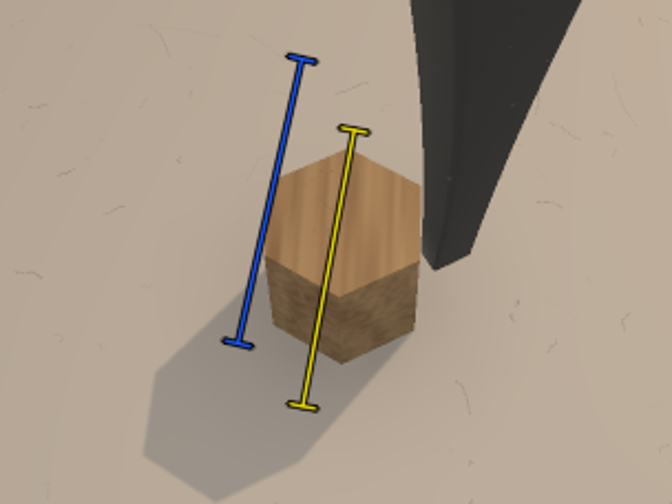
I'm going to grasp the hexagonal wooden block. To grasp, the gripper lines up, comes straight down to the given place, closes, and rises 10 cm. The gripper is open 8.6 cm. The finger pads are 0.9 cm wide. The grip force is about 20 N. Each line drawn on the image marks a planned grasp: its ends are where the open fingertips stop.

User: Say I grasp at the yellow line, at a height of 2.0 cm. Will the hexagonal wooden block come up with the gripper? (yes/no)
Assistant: yes
